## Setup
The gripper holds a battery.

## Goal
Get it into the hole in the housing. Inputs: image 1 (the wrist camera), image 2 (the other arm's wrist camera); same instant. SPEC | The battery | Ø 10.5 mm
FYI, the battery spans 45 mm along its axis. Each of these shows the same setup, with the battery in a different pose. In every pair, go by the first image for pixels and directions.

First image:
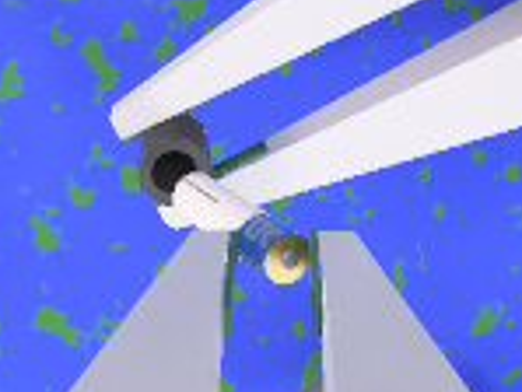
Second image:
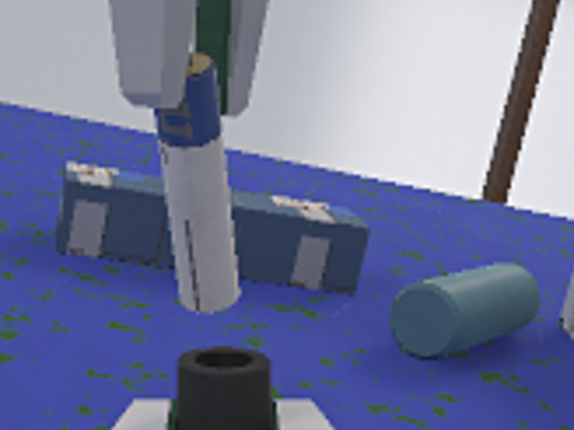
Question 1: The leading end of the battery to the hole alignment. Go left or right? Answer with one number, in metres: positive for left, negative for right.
0.004

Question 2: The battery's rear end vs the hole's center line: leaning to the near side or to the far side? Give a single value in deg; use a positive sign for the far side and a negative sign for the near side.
-3

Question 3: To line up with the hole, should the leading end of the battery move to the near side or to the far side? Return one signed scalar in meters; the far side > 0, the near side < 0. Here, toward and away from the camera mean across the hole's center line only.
-0.001

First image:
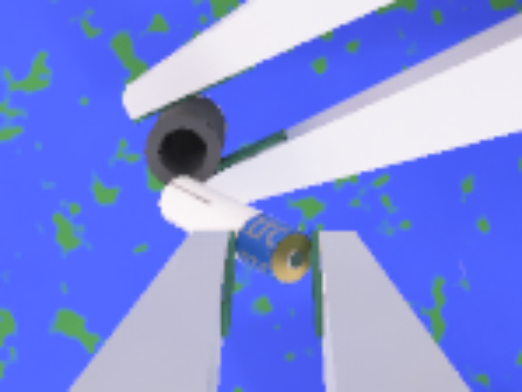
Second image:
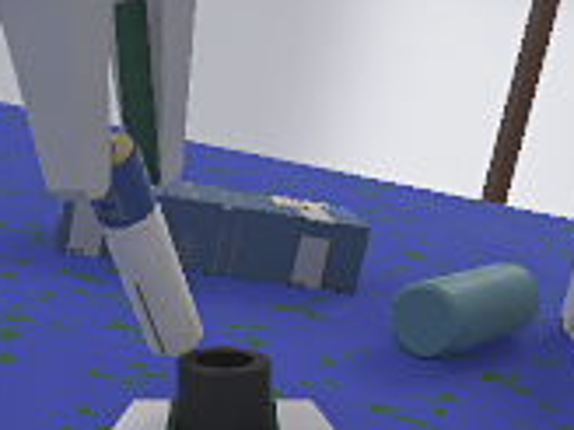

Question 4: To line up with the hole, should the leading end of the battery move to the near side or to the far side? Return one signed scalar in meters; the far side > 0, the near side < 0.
-0.010
